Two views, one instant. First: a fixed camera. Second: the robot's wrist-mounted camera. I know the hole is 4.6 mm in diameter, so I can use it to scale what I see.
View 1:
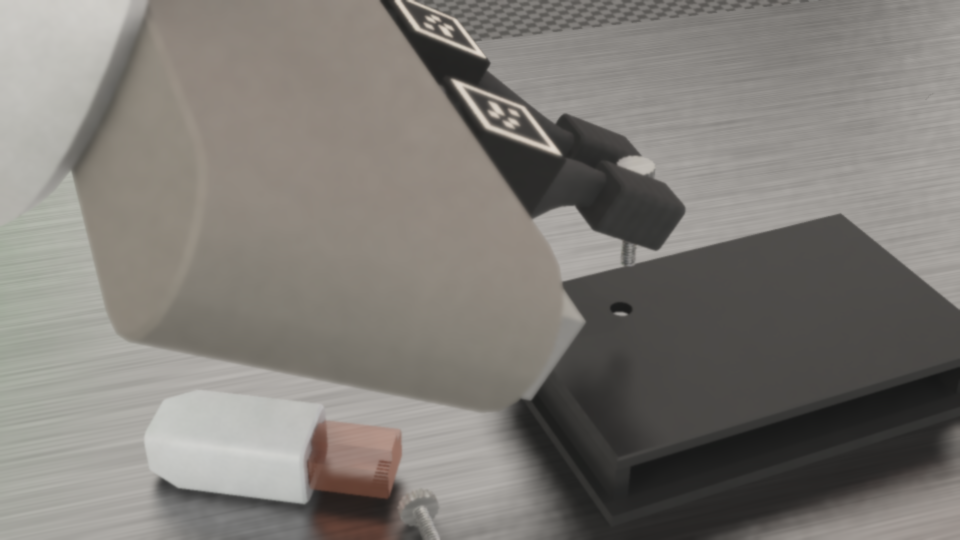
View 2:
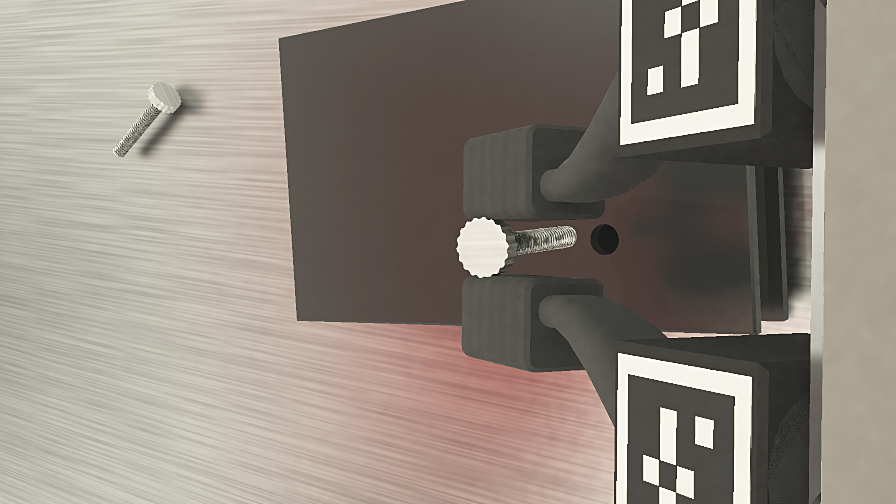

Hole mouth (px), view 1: [621, 308]
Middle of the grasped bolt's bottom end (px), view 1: [627, 262]
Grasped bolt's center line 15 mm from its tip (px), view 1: [633, 197]
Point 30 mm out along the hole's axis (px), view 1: [632, 180]
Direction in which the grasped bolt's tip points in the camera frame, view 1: [0.00, 0.82, 0.57]
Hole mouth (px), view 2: [604, 239]
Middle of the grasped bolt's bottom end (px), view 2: [567, 236]
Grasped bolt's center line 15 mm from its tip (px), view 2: [511, 243]
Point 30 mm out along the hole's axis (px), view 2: [498, 255]
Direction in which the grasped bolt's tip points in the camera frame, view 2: [0.56, -0.07, 0.82]
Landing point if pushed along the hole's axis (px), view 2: [605, 231]
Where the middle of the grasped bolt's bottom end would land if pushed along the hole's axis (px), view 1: [623, 312]

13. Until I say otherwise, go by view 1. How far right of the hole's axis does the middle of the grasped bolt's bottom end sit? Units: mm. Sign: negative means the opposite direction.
+0.5

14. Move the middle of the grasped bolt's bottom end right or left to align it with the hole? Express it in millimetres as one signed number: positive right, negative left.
-0.5

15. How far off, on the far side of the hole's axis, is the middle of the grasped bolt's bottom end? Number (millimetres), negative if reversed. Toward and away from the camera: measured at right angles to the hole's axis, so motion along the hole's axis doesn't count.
-1.1

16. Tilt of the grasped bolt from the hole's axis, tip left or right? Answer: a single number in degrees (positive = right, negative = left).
0

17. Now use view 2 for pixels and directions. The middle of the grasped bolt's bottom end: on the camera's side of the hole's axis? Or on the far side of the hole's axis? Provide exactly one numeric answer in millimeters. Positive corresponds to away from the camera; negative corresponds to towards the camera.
-0.3
